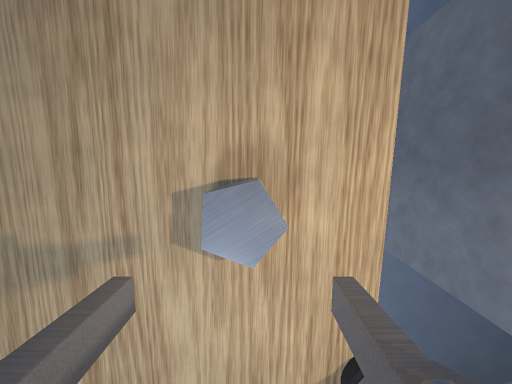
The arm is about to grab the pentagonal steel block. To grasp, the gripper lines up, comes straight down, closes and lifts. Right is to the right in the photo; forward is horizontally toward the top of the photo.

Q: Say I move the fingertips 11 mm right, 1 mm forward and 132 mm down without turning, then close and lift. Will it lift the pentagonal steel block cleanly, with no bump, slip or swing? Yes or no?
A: No
